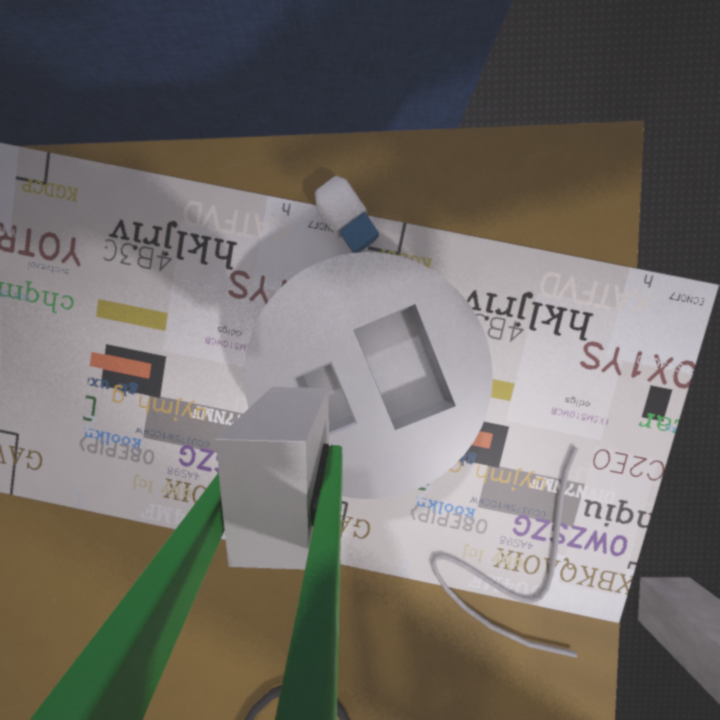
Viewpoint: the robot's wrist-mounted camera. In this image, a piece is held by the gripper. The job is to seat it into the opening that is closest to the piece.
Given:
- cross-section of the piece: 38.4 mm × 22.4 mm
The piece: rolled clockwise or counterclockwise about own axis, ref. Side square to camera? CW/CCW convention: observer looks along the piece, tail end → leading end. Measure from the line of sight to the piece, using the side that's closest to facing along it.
counterclockwise

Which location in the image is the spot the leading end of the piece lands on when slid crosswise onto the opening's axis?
[302, 433]

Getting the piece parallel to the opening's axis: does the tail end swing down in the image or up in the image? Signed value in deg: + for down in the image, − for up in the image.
-8

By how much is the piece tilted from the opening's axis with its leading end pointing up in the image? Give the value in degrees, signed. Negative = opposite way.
8

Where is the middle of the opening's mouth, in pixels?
[324, 400]

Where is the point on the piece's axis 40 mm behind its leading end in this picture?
[267, 502]

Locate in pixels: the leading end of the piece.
[301, 432]

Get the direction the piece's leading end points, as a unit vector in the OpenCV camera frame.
[0.02, -0.21, 0.98]

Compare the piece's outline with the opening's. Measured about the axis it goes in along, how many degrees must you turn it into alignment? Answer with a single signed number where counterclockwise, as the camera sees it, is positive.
+24 degrees

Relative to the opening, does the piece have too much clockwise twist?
Yes.

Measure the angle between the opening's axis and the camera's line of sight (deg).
15°

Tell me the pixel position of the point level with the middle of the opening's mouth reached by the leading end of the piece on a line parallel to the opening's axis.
[324, 400]

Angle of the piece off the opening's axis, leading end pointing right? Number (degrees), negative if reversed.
0

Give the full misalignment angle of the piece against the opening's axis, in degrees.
8°
